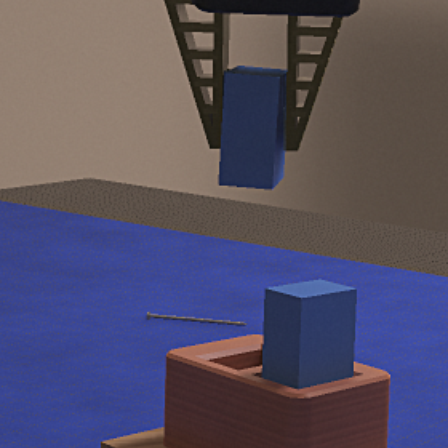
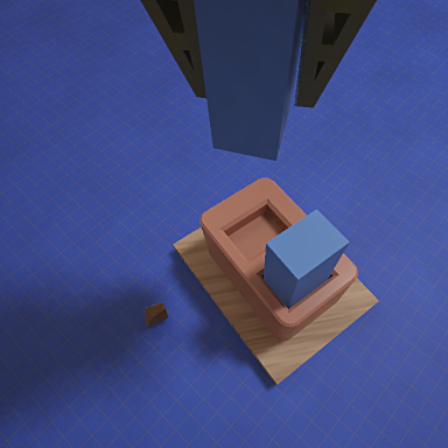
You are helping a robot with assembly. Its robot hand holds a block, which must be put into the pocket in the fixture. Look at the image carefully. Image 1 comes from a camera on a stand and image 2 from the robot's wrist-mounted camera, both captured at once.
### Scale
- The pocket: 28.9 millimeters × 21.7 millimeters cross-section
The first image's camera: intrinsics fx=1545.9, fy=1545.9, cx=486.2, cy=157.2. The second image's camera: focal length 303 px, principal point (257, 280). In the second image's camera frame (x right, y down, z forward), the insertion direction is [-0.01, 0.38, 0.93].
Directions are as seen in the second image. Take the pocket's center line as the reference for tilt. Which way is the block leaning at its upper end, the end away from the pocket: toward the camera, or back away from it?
Toward the camera
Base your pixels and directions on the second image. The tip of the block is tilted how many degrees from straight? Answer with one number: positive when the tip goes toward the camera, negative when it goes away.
-2°
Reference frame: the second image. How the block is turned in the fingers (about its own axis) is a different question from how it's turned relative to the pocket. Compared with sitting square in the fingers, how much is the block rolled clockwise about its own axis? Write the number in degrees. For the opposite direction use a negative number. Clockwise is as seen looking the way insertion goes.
5
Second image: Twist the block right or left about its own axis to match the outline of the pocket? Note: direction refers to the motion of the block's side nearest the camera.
left
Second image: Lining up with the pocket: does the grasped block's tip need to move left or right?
right
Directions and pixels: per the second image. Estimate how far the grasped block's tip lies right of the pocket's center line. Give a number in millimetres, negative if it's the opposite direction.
-1.8
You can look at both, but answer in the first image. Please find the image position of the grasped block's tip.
(251, 181)
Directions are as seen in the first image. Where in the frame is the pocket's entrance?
(250, 356)
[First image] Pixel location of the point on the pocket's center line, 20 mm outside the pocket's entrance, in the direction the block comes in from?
(251, 304)
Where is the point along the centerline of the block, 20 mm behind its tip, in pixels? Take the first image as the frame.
(255, 128)
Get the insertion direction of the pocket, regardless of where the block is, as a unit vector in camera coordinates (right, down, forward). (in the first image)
[-0.05, 0.99, 0.12]
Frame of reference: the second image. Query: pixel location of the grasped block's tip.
(254, 122)
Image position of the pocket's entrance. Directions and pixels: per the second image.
(257, 229)
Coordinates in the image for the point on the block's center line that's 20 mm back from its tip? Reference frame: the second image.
(256, 57)
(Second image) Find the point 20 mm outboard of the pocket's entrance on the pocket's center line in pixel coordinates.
(258, 206)
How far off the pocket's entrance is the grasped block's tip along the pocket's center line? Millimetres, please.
66.9 mm
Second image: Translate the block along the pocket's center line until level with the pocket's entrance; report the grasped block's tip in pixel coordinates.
(254, 232)
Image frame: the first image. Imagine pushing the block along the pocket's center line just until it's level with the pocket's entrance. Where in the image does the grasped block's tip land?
(245, 357)
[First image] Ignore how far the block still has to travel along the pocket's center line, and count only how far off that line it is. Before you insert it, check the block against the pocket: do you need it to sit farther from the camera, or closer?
Farther
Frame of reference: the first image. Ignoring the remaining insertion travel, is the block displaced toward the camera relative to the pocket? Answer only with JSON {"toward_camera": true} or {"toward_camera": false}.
{"toward_camera": true}
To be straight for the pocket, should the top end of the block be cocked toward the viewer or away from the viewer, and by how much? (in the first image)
Away from the viewer, 2°
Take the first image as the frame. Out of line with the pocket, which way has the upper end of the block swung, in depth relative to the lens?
Toward the lens
